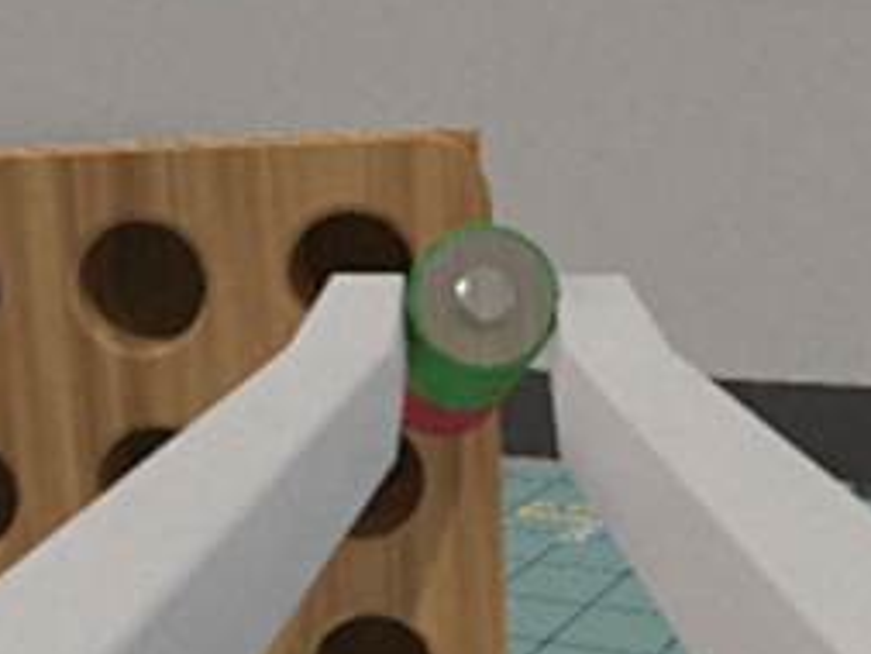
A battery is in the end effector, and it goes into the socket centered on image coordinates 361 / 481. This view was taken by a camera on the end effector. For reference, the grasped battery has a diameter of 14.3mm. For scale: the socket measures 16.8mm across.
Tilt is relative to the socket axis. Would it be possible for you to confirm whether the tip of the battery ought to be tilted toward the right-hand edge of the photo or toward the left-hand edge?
It ought to be tilted toward the right-hand edge.

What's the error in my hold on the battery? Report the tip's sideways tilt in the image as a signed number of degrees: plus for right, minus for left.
-4°

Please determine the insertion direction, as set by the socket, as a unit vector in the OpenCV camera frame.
[0.01, -0.20, 0.98]

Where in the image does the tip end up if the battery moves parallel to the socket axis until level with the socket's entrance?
(443, 372)

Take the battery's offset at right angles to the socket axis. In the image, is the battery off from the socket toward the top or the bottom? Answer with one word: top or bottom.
top

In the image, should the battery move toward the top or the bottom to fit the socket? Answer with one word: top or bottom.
bottom

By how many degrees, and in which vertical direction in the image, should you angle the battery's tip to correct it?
20° up

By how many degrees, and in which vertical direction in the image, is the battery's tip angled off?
20° down

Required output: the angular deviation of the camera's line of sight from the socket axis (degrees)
15

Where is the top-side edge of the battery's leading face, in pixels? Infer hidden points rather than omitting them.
(442, 326)

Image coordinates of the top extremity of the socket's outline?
(361, 419)

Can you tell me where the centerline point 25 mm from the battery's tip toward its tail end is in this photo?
(461, 346)

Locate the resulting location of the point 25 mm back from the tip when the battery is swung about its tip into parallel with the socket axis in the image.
(446, 424)

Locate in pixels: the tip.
(443, 382)

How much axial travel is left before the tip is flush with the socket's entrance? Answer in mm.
Can't tell exactly when looking along the axis: about 0 to 18 mm. A side view would settle it.
